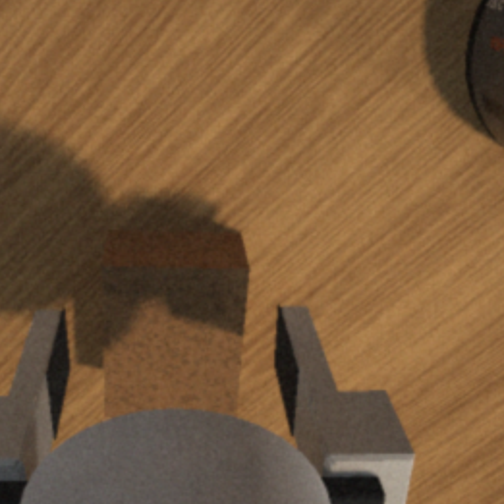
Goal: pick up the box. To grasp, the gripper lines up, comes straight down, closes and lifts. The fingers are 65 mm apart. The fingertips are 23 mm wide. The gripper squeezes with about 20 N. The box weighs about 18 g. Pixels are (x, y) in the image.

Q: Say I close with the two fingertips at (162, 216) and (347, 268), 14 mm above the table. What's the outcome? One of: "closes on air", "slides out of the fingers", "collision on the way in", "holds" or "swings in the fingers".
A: slides out of the fingers
